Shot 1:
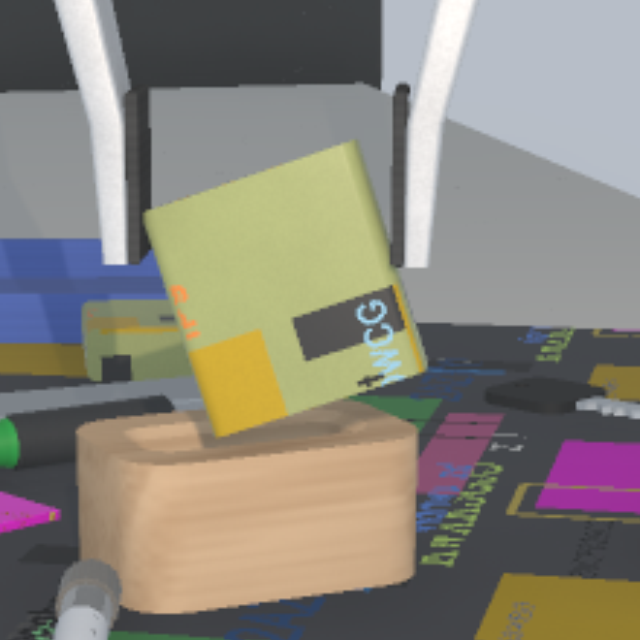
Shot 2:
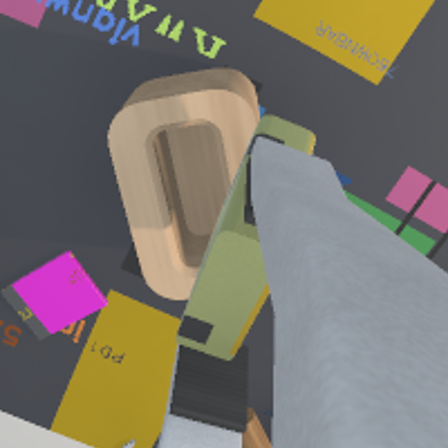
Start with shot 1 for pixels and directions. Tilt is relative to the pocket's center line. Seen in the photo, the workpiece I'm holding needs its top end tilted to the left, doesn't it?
No
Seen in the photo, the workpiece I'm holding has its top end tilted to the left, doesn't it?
Yes
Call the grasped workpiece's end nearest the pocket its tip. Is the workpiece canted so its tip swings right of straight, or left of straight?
Right
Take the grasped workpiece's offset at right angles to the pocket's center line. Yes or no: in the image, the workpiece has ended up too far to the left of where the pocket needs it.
No
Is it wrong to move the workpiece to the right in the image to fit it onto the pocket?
Yes
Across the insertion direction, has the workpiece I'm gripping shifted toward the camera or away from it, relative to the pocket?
It has shifted toward the camera.
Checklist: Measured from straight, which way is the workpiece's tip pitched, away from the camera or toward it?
The tip is pitched 6° toward the camera.
